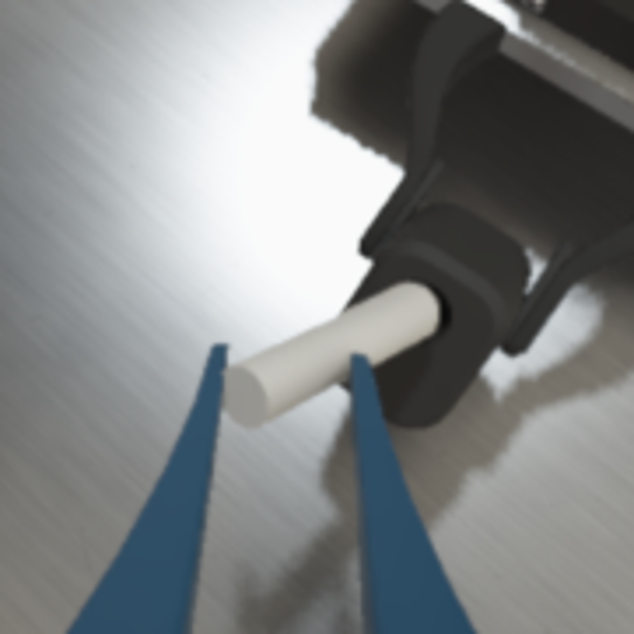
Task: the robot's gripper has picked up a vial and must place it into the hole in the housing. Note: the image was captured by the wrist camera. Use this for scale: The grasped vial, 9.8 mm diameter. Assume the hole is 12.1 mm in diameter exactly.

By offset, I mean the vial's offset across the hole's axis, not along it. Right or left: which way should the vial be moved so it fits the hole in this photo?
left
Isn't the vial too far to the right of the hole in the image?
Yes
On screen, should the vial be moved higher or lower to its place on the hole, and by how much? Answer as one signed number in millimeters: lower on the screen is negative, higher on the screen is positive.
-3.6 mm
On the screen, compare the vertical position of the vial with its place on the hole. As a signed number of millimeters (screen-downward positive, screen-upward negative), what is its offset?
-3.6 mm
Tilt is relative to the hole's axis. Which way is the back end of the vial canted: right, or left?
It's canted left.
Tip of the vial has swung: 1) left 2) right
2
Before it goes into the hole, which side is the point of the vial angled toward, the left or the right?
It's angled toward the right.
